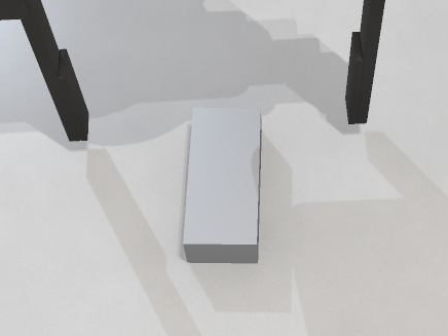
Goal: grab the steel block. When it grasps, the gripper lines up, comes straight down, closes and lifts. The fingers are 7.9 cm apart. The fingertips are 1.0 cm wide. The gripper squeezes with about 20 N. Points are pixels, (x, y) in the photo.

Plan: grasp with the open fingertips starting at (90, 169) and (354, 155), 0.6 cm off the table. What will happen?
It's held firmly, and lifts cleanly.
